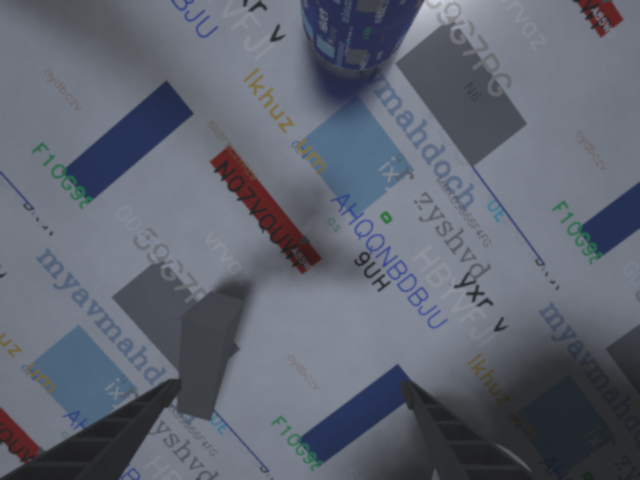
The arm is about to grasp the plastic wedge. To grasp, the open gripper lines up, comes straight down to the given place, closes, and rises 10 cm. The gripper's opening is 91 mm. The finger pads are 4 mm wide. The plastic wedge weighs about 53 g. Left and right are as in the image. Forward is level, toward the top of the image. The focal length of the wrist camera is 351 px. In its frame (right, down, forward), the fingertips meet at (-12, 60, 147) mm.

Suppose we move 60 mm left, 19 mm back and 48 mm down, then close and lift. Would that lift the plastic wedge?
No.
